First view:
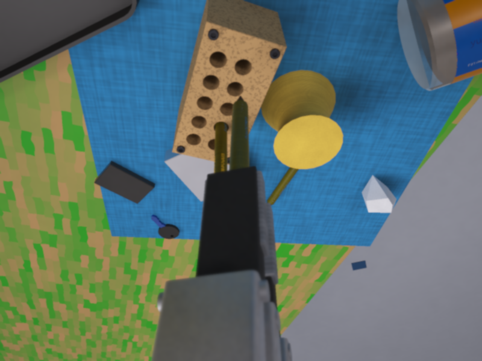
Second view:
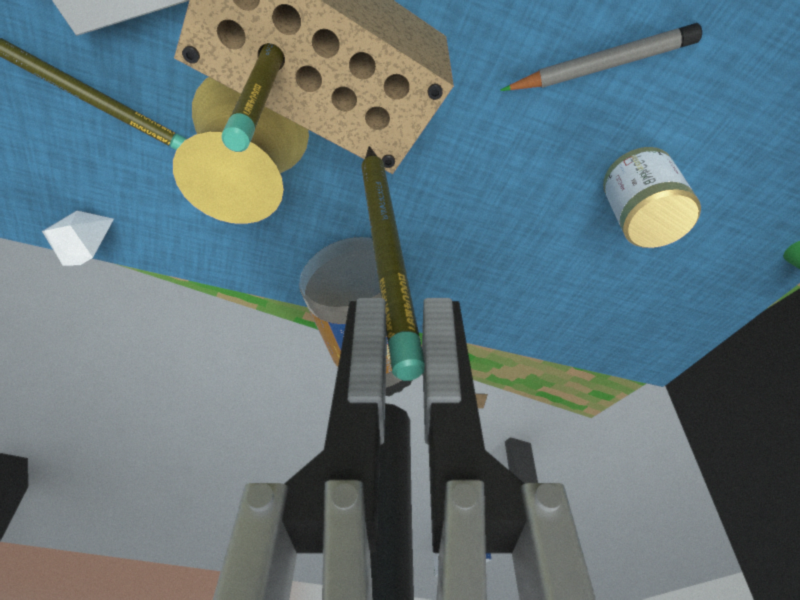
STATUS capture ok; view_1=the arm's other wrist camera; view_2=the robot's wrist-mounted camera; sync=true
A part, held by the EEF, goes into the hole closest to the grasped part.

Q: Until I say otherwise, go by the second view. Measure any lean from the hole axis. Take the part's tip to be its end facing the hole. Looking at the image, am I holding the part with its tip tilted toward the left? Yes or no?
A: Yes
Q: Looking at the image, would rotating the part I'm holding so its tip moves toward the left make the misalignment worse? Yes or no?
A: Yes
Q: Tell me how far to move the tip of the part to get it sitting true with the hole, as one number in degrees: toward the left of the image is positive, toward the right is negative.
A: -8°
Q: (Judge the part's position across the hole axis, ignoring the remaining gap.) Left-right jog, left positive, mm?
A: -2.3 mm
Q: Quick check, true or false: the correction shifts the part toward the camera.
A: False
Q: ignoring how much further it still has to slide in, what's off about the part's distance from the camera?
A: it's too close
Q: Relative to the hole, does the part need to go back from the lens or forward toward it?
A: Back from the lens, 2.8 mm.
